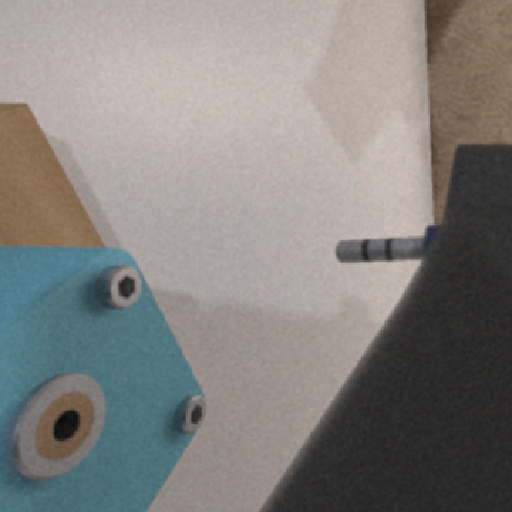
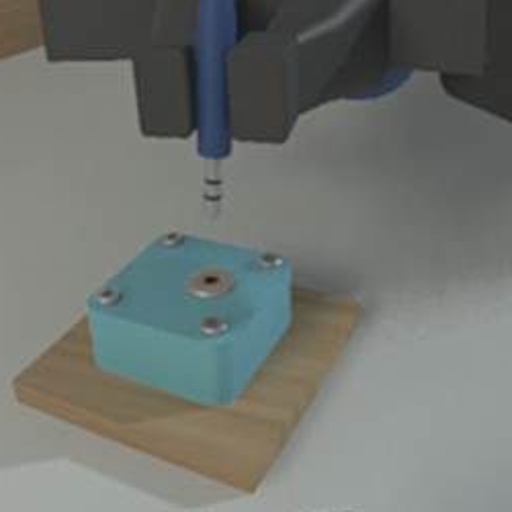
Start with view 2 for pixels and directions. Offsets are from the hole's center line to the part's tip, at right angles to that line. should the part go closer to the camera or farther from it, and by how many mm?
farther from the camera, 25.3 mm
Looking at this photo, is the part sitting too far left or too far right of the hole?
It's sitting too far right.
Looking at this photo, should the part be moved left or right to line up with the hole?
It should be moved left.
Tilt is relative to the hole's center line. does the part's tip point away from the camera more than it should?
yes
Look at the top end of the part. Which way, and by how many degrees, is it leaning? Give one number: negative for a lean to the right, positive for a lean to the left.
-5°
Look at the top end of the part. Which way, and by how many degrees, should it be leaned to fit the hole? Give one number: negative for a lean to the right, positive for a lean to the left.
+5°
